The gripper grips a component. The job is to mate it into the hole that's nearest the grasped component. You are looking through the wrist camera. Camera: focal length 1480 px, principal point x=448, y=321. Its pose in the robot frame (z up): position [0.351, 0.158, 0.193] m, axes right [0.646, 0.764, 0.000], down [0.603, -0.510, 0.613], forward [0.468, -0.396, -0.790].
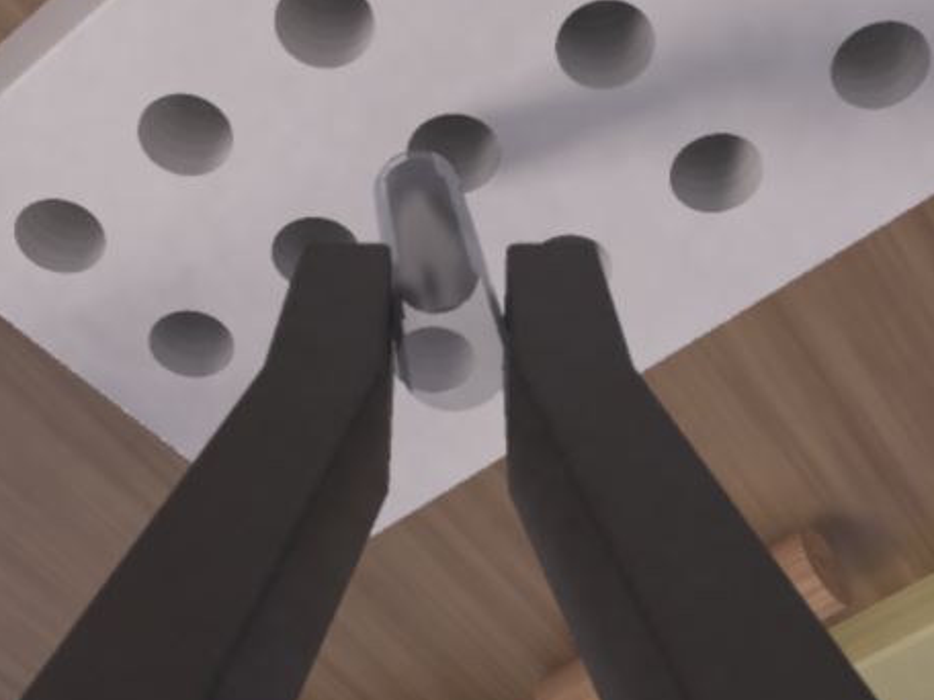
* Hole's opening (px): x=453, y=154
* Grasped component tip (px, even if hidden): x=416, y=190
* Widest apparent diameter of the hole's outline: 95 px
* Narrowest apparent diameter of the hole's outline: 81 px
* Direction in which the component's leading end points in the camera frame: [-0.09, -0.40, 0.91]
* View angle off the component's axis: 19 degrees
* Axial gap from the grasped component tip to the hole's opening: 8 mm
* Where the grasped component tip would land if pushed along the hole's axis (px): x=417, y=157
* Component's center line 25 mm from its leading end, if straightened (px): x=412, y=309
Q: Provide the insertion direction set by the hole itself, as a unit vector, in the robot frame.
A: [0.00, 0.00, -1.00]
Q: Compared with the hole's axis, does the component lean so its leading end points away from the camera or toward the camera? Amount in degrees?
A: 14 degrees away
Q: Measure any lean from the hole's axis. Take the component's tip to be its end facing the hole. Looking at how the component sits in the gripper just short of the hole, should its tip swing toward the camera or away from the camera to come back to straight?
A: Its tip should swing 14° toward the camera.
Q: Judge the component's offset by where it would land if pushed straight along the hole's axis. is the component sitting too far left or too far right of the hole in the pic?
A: too far left
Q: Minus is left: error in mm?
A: -5 mm
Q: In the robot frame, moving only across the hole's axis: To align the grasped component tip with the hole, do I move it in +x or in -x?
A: +x
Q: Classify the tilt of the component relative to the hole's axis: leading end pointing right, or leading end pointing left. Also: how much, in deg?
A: 5 degrees left
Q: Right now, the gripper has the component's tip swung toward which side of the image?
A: Left
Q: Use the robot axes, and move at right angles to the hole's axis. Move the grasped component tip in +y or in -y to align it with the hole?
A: +y
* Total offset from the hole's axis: 5 mm
